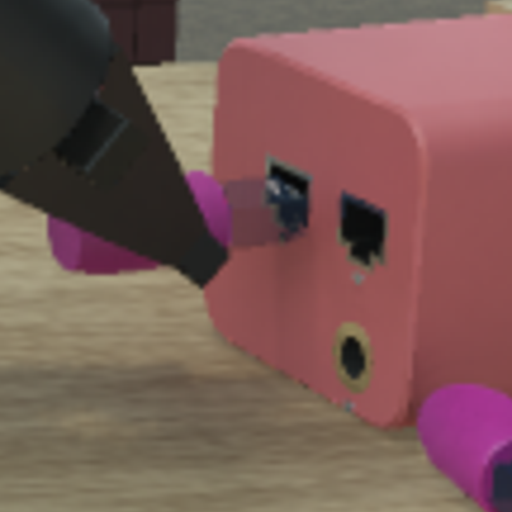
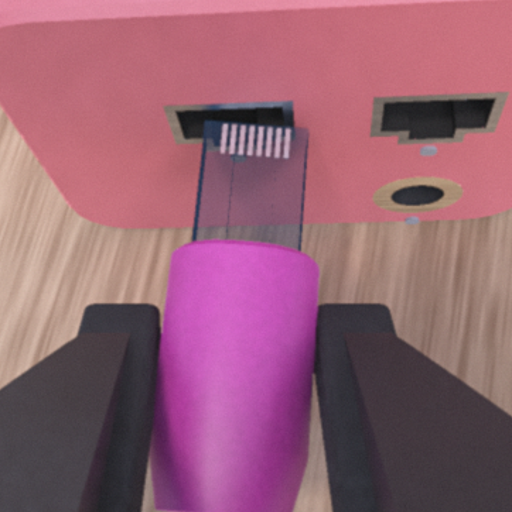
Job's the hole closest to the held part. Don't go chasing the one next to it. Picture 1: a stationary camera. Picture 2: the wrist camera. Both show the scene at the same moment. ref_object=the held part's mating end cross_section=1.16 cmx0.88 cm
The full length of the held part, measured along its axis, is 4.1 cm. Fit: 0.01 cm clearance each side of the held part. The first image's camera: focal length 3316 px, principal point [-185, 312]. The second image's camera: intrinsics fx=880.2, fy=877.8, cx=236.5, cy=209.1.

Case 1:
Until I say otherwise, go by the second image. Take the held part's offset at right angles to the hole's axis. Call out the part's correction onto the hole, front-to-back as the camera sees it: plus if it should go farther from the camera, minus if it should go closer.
-1.6 mm
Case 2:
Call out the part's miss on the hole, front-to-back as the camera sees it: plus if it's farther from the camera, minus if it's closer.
+1.6 mm
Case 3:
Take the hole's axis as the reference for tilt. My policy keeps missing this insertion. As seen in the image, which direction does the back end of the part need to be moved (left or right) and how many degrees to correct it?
Right, 5 degrees
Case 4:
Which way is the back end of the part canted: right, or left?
It's canted left.
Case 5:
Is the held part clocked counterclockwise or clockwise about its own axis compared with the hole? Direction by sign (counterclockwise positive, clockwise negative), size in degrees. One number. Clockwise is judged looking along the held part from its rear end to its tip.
-5
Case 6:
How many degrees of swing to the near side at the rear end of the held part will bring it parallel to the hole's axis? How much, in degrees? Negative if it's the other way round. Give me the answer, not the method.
+2
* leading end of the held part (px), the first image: [291, 205]
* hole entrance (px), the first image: [287, 190]
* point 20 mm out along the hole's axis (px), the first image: [184, 202]
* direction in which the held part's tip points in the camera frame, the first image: [0.94, -0.12, 0.31]
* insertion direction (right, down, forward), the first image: [0.91, -0.11, 0.40]
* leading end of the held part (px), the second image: [256, 135]
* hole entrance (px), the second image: [231, 123]
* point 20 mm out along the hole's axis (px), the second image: [229, 291]
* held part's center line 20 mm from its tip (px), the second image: [241, 304]
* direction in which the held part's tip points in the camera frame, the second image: [0.09, -0.93, 0.35]
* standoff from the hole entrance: 0.7 mm
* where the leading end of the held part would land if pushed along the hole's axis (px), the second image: [256, 129]
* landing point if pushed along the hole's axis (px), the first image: [295, 205]
